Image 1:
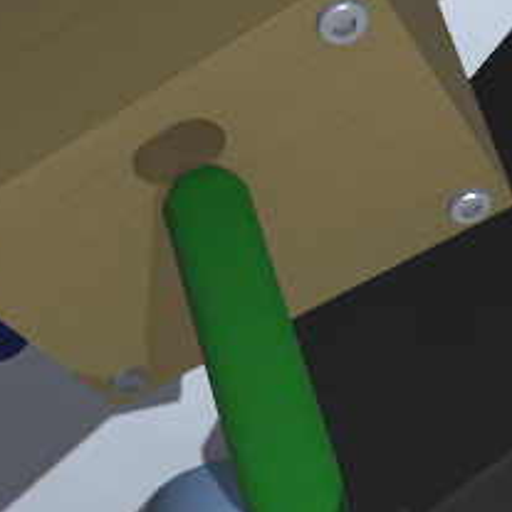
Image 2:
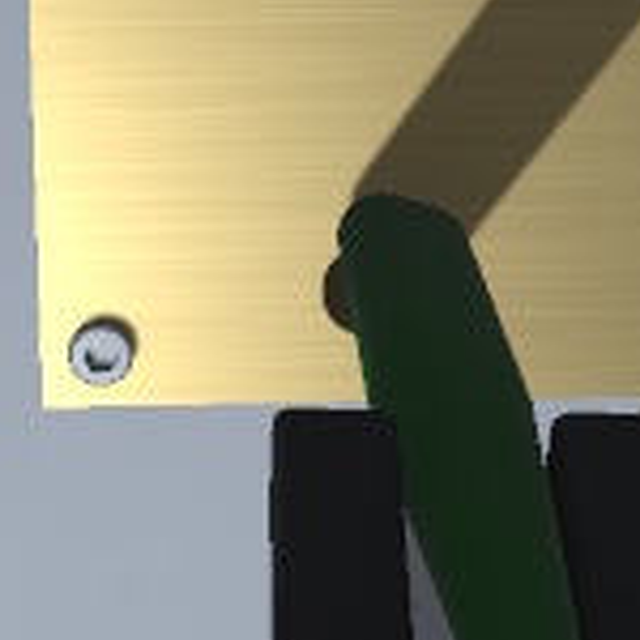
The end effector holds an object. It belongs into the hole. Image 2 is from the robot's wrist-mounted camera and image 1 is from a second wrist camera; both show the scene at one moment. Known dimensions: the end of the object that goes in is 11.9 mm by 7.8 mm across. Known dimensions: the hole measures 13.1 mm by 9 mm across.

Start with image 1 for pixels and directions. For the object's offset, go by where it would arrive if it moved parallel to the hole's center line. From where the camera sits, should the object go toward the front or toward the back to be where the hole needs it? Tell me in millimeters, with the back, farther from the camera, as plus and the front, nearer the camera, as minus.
-5 mm
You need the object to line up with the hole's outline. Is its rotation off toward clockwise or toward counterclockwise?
It's off toward clockwise.
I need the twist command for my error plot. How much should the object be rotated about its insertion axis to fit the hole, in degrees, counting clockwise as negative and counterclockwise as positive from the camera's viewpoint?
17°
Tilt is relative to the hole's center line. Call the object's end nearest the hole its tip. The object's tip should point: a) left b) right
b
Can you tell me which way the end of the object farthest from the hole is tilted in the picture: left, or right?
Right
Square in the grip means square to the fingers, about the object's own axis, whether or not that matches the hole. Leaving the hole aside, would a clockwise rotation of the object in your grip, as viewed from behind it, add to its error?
Yes
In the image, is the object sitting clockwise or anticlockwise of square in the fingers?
clockwise
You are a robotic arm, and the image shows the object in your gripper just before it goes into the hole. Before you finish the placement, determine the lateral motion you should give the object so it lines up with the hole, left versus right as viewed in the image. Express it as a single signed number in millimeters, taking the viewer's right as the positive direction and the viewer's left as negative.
-2 mm
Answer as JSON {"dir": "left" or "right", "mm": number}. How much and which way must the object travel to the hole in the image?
{"dir": "left", "mm": 2}
